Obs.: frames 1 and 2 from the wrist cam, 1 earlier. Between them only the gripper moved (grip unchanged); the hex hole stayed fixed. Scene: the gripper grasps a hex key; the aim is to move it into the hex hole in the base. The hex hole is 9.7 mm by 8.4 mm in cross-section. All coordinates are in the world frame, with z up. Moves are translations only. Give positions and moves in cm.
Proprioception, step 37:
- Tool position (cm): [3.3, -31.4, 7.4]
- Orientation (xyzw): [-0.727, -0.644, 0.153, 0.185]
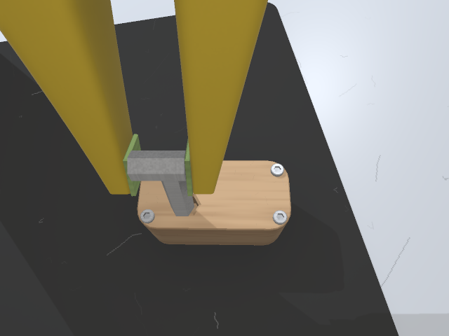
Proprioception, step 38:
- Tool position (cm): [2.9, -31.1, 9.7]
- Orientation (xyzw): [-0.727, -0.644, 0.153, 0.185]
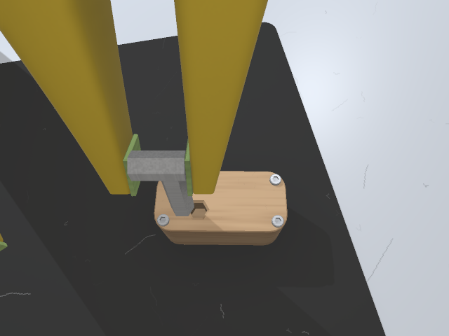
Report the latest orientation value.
[-0.727, -0.644, 0.153, 0.185]

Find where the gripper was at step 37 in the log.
[3.3, -31.4, 7.4]
